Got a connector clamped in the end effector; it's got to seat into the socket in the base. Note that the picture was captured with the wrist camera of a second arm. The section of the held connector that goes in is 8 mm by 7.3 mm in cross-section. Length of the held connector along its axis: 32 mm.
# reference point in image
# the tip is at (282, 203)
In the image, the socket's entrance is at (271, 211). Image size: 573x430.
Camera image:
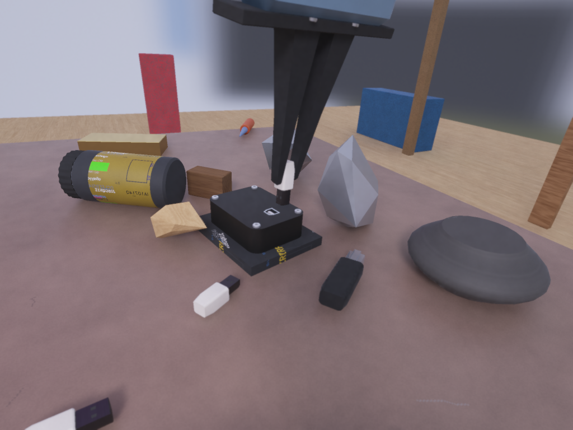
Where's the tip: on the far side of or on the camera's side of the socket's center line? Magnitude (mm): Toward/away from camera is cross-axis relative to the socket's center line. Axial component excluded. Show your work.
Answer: Tip at (282, 203), socket at (271, 211)
Gap along the axis ≈ 12.0 mm
Pushed straight in, it lands at (281, 218)
Its miss has a component of 5.8 px towards the camera
Scale that way ≈ 0.59 px/mm
Offset = 5.8 / 0.59 = 9.8 mm
Final answer: camera's side, 9.8 mm
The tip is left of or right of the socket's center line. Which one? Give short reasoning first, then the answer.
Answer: Tip at (282, 203), socket at (271, 211)
Gap along the axis ≈ 12.0 mm
Pushed straight in, it lands at (281, 218)
Its miss has a component of 10.5 px right
Scale that way ≈ 1.3 px/mm
Offset = 10.5 / 1.3 = 8.1 mm
Final answer: right
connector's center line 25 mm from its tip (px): (285, 170)
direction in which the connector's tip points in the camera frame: [-0.09, 0.93, 0.36]
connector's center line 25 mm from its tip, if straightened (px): (283, 171)
